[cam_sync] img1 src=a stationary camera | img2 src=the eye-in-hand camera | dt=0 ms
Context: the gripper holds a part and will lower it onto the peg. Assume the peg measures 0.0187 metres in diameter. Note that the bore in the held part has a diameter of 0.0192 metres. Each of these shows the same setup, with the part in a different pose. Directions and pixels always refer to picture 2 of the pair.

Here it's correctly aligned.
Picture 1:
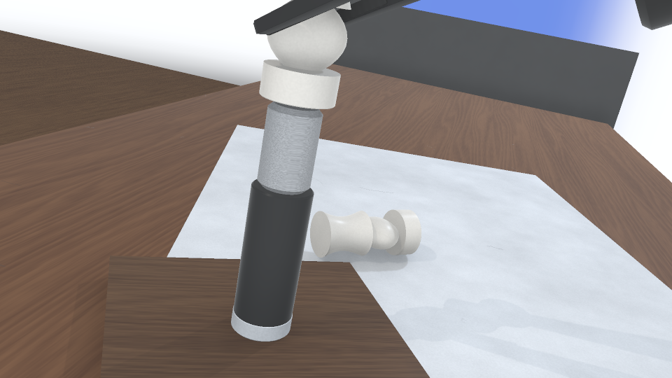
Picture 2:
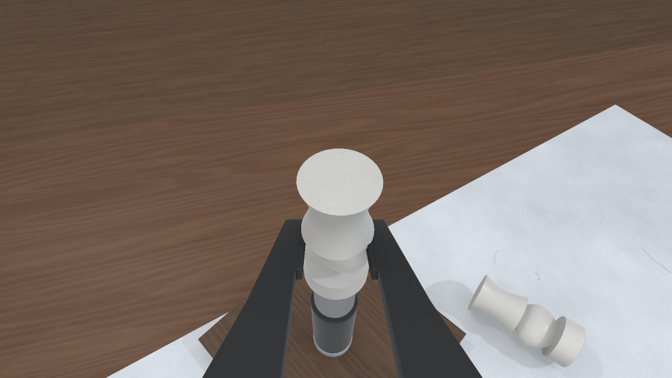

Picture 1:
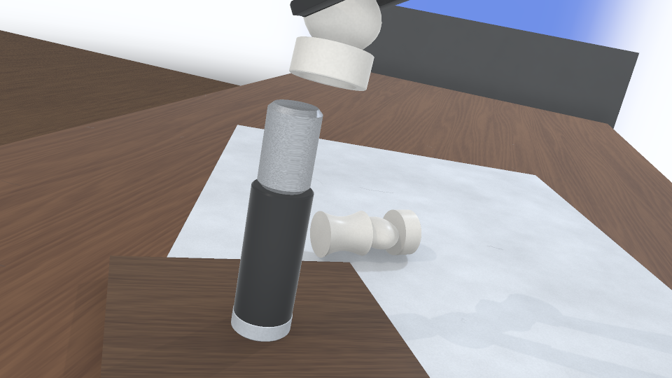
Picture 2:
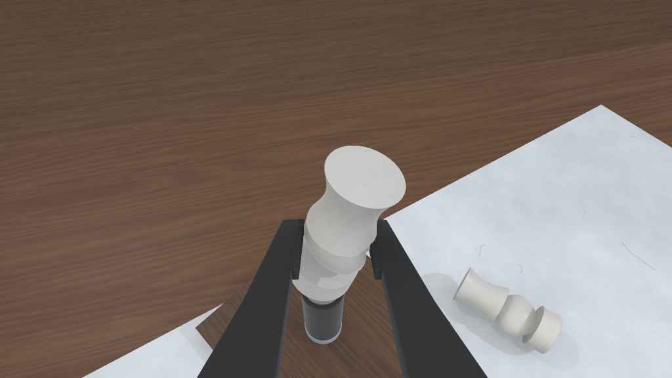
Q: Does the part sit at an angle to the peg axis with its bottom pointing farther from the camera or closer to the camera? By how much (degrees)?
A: closer, 3°

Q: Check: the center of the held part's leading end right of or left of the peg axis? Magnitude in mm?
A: left, 0.7 mm

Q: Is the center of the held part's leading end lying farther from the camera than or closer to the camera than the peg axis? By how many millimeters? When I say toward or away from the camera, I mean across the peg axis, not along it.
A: closer, 10.2 mm

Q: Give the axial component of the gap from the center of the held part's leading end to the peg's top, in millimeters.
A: 10.4 mm

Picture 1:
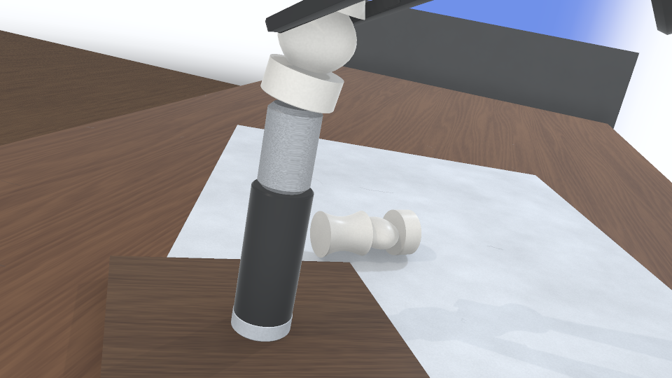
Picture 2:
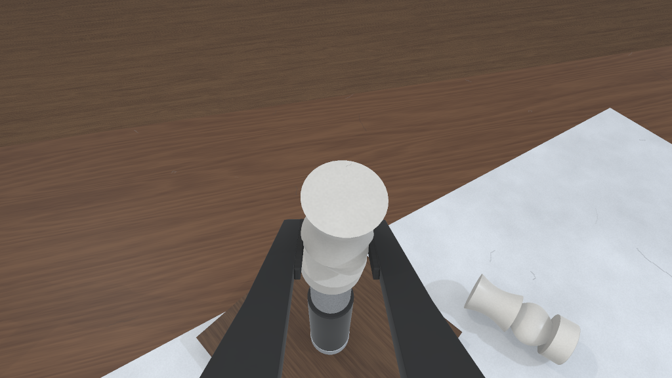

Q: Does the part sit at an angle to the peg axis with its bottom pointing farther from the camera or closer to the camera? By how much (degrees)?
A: farther, 9°

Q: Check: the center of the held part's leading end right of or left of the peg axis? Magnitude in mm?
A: 0.0 mm

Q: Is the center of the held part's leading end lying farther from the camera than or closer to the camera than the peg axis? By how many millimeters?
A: farther, 0.1 mm

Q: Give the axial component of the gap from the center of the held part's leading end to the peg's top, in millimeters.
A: 2.2 mm

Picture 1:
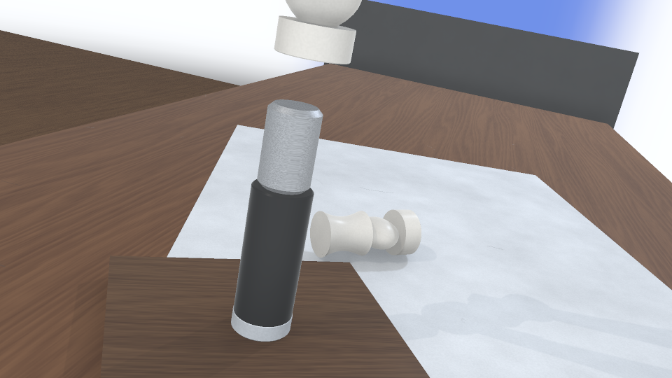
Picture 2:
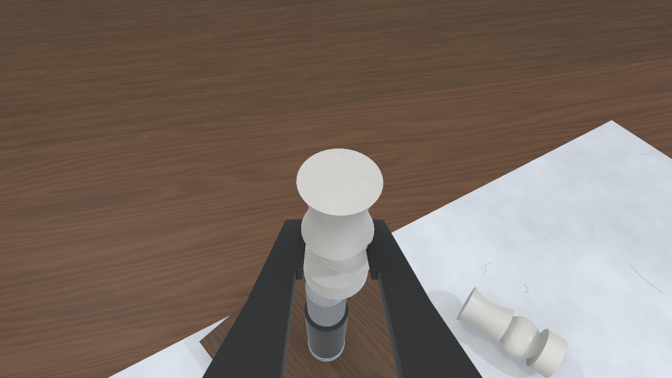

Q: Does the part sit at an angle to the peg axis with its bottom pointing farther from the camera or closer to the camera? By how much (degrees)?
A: 0°

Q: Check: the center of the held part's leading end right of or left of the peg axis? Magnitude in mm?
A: right, 3.7 mm

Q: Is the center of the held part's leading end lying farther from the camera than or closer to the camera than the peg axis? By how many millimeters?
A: closer, 0.8 mm

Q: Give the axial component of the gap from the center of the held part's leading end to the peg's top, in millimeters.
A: 16.4 mm
